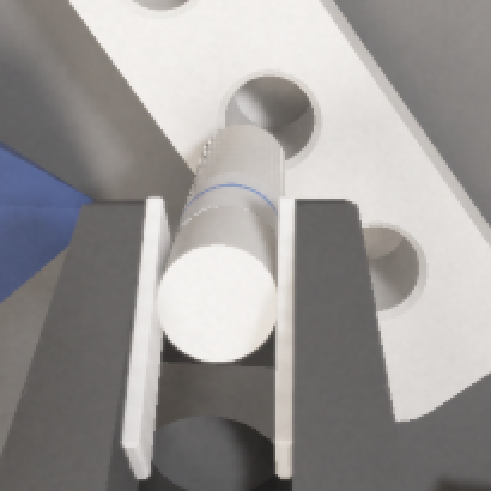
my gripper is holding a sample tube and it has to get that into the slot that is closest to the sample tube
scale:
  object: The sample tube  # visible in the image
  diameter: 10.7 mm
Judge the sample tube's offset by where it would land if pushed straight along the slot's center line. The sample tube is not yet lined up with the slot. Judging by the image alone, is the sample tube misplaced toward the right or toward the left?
Toward the left
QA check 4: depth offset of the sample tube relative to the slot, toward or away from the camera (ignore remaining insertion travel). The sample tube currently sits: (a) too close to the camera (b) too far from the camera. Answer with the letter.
b
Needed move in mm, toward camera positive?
5.4 mm
